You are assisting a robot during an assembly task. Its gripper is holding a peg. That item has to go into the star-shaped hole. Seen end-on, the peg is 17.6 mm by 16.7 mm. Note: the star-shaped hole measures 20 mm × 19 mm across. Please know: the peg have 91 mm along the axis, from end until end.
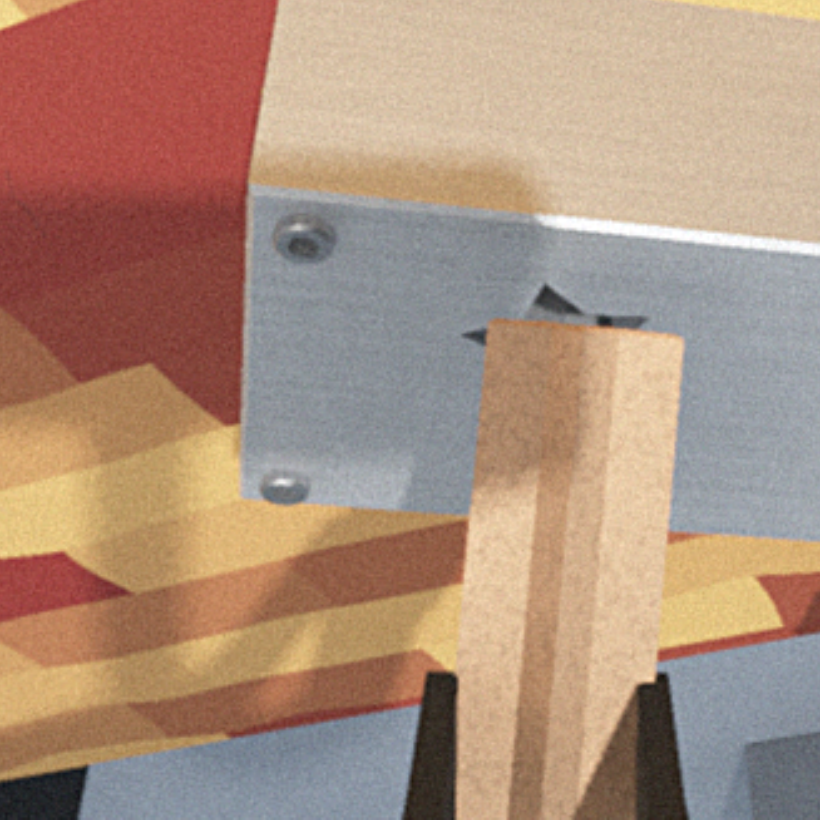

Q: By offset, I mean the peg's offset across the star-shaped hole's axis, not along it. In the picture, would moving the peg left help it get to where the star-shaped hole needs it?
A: Yes
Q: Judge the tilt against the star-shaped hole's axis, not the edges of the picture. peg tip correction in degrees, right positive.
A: -6.4
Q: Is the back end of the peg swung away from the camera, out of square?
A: Yes
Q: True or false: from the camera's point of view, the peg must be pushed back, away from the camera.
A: True
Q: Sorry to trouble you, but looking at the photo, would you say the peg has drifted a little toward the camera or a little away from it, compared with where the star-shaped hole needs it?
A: toward
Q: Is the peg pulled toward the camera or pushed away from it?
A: pulled
